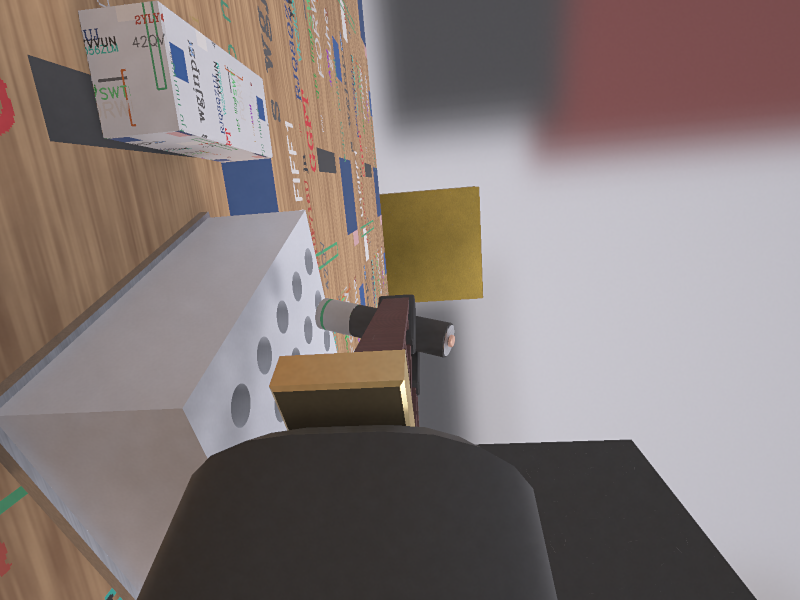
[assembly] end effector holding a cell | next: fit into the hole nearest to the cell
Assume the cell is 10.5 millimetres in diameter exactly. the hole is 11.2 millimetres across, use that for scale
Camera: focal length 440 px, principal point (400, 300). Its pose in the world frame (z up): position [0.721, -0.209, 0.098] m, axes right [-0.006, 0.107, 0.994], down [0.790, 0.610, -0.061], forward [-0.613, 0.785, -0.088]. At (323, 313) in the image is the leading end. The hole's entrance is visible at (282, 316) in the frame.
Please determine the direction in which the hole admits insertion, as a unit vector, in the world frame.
[0.00, 0.00, -1.00]
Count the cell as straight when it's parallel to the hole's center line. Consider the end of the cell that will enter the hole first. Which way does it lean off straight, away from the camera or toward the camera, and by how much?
Away from the camera, 18°
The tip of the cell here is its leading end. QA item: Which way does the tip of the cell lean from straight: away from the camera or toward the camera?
The tip leans 18° away from the camera.
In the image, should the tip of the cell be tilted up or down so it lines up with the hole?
down
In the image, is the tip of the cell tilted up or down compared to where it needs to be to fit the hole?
up
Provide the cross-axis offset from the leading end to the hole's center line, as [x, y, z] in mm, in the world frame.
[0.7, -0.2, 0.0]
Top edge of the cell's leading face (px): (325, 298)
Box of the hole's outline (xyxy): [276, 300, 288, 333]
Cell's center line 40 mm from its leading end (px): (436, 337)
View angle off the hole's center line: 70°
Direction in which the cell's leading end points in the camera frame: [-0.91, -0.17, 0.38]
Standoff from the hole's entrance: 14 mm
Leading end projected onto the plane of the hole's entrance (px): (283, 315)
